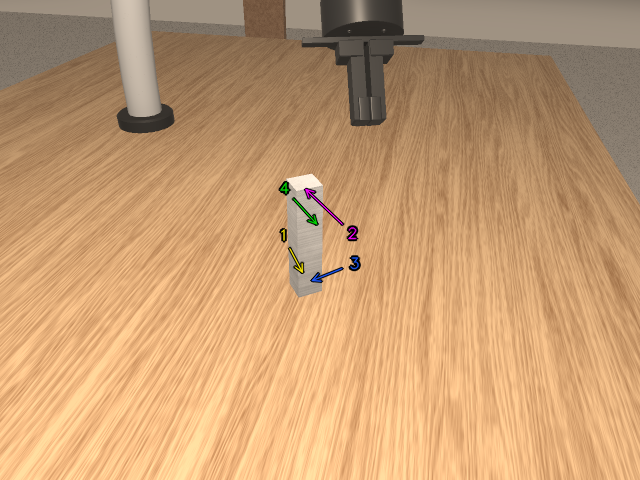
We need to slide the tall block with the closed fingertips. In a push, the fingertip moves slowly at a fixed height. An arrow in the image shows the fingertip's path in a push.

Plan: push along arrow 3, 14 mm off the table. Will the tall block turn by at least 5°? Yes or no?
Yes
